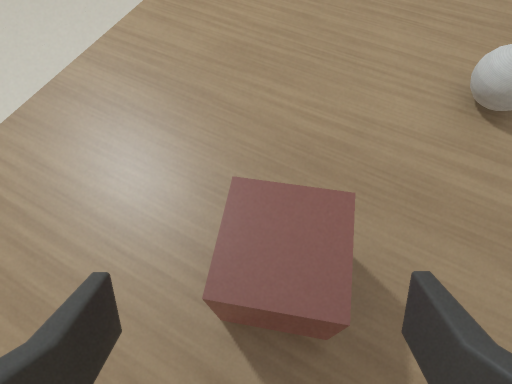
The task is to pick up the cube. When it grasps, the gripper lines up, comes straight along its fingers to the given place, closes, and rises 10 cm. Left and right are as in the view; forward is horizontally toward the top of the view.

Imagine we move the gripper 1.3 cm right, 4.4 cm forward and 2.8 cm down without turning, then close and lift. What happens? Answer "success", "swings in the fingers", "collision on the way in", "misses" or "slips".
success

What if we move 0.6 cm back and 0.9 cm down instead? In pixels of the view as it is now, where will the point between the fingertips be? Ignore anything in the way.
(258, 332)

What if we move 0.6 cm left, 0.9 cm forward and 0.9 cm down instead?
(239, 279)

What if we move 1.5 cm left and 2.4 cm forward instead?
(210, 224)

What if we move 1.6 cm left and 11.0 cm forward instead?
(220, 46)

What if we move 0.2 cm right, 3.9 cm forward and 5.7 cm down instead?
(266, 243)

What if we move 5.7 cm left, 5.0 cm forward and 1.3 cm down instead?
(114, 179)

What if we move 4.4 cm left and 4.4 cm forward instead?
(131, 173)
